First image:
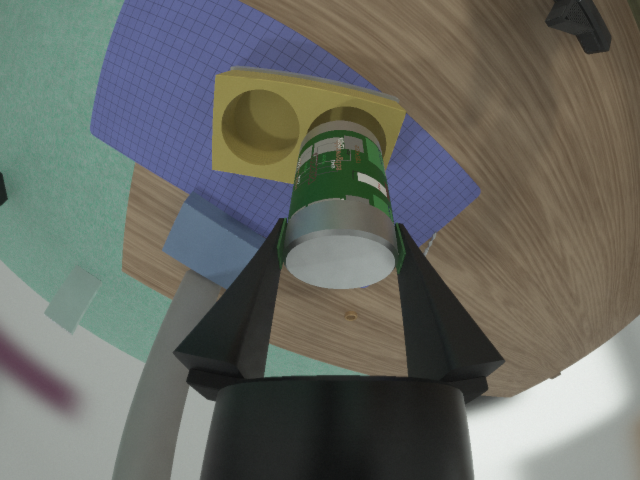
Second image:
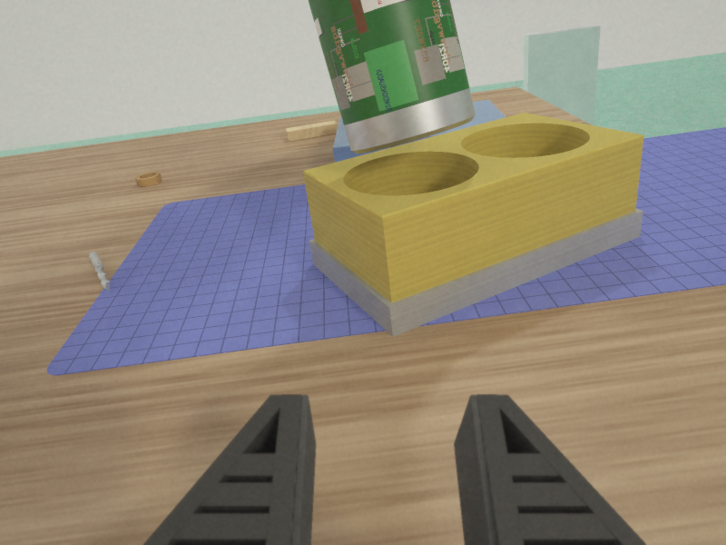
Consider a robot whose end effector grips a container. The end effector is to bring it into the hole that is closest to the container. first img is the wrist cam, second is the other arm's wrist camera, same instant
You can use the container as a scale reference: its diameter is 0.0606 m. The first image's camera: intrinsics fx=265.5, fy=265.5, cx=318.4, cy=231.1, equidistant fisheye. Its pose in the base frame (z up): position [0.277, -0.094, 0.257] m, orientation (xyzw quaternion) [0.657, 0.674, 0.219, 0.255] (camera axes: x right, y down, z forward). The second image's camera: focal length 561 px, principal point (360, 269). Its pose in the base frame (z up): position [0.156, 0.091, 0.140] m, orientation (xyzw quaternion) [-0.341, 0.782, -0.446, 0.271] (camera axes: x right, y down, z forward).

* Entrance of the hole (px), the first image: (345, 145)
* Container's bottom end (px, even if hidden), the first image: (340, 154)
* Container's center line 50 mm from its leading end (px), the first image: (340, 203)
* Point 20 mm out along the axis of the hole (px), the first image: (346, 155)
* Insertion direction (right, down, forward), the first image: [0.06, -0.63, 0.77]
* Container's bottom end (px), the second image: (413, 136)
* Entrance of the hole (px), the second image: (410, 171)
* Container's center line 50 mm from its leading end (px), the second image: (385, 27)
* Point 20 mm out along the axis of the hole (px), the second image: (406, 130)
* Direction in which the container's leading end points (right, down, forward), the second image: [0.28, 0.93, 0.26]
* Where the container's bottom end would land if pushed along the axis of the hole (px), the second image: (415, 168)
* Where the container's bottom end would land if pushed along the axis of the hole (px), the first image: (340, 146)
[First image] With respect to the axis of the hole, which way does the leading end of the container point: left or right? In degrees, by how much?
Right, 1°
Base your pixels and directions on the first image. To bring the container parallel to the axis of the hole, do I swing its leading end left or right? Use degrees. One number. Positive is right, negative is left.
-1
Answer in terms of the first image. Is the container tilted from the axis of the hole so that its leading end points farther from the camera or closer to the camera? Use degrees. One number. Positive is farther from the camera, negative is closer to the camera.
-15
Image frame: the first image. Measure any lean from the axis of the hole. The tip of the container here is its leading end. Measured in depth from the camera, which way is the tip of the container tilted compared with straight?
Toward the camera
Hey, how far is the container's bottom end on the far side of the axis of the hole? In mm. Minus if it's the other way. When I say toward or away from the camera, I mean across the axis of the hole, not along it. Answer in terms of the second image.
3.7
